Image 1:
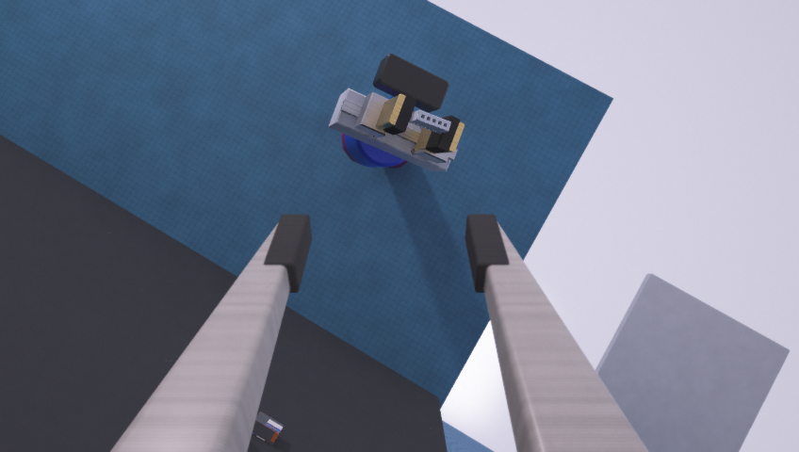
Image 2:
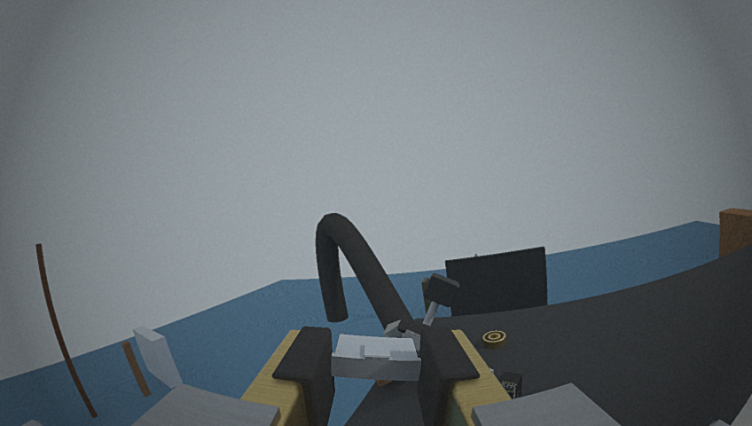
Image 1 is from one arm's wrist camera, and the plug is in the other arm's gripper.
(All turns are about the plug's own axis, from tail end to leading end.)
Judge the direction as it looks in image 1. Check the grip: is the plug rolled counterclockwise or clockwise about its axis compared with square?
Counterclockwise

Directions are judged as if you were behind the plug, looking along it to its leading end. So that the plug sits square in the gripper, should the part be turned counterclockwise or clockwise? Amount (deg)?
Counterclockwise, 4°
